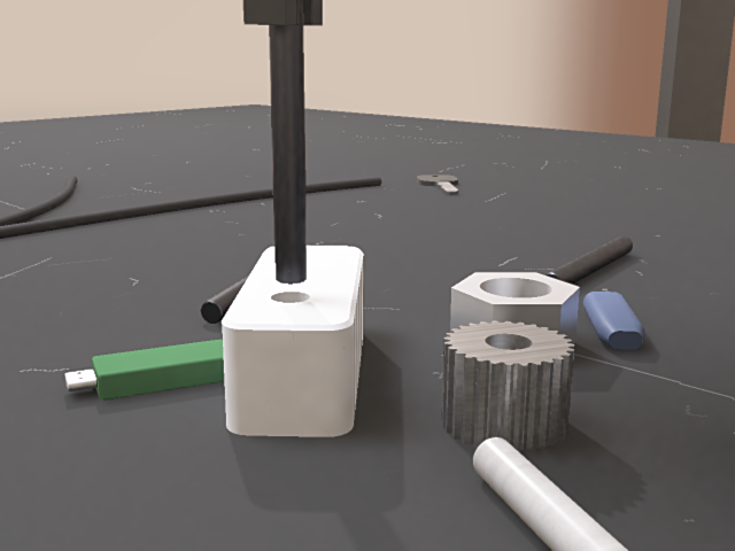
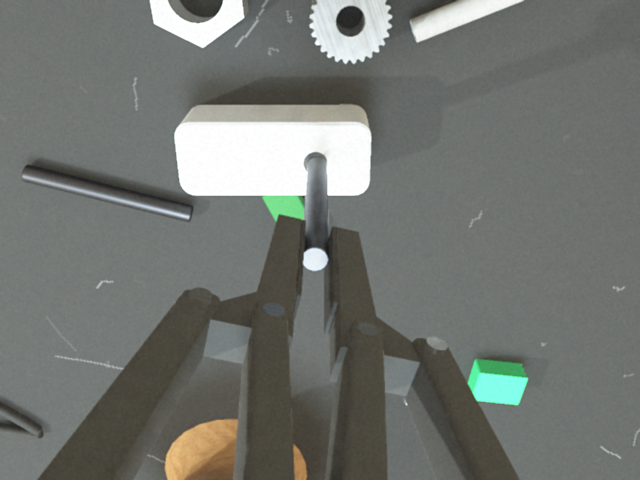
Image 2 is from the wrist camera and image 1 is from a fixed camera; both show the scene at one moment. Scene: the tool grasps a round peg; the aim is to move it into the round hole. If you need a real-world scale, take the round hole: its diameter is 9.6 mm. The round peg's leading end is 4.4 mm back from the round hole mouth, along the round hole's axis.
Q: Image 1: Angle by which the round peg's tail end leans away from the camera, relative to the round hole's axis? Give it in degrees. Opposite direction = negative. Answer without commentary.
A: 0
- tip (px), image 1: [291, 280]
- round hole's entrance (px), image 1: [290, 297]
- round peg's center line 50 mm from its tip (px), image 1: [286, 62]
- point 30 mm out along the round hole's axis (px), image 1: [287, 172]
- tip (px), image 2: [317, 166]
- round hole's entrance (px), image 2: [315, 163]
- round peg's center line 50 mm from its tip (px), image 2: [315, 224]
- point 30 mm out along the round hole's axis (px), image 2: [314, 194]
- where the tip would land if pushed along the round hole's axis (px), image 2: [317, 162]
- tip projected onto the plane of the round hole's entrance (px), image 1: [291, 298]
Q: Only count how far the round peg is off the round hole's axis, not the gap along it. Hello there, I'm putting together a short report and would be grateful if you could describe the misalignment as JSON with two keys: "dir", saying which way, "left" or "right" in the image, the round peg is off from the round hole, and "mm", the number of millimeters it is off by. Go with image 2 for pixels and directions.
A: {"dir": "right", "mm": 0.8}
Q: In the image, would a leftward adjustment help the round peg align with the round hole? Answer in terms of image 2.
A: Yes
